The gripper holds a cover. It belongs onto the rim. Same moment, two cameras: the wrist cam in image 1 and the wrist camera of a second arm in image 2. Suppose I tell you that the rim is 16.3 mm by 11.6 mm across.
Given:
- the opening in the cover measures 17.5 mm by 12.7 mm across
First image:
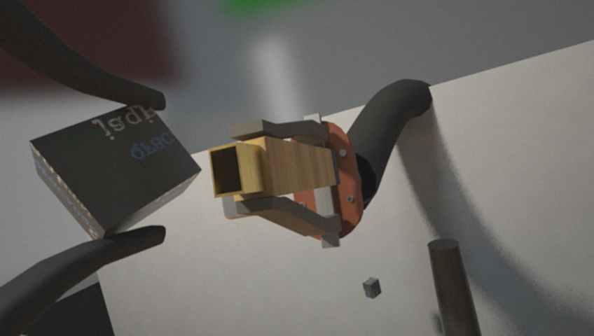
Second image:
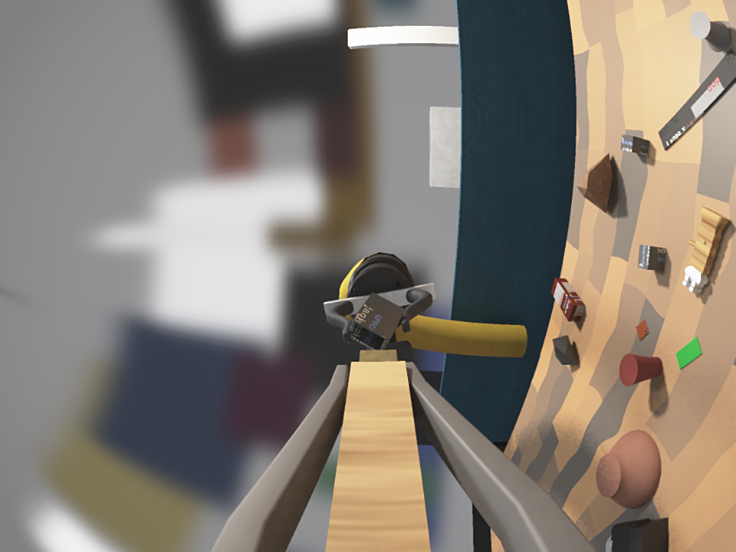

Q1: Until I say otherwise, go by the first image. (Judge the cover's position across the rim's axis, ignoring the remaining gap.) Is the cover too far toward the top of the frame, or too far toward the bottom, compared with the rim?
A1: Too far toward the top
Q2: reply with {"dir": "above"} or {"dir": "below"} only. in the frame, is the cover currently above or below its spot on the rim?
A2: {"dir": "above"}
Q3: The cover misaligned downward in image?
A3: No
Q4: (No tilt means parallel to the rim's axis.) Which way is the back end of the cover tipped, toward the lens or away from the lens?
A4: Away from the lens
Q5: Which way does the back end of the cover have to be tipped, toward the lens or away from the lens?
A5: Toward the lens
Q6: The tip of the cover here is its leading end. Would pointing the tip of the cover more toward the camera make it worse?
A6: Yes
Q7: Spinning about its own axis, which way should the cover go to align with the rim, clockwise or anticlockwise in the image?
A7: It should go clockwise.
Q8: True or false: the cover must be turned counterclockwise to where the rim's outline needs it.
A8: False
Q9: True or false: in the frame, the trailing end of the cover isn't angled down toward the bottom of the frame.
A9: False
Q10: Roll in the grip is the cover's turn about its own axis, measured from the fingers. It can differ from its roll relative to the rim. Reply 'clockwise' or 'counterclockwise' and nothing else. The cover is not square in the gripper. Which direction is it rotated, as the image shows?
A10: counterclockwise
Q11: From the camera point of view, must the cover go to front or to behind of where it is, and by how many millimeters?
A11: To front, 2.0 mm
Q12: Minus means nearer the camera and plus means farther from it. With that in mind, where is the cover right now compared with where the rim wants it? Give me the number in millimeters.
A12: +2.0 mm
